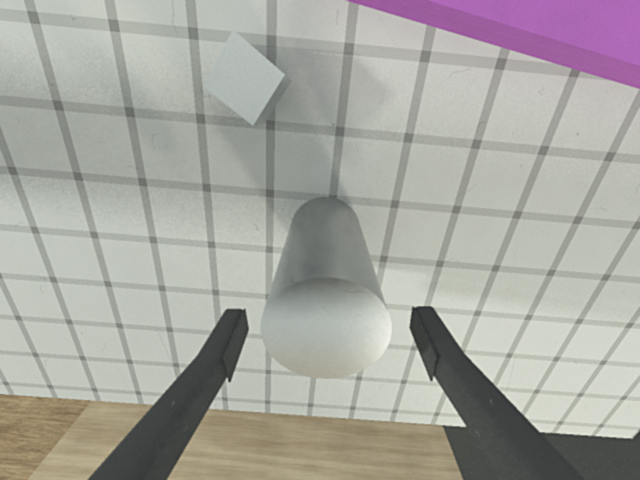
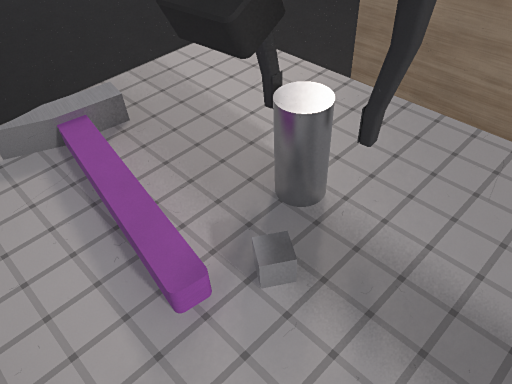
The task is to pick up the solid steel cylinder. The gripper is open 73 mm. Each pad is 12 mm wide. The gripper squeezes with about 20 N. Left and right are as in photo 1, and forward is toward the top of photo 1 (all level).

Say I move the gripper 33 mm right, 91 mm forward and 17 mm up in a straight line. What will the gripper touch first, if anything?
Nothing
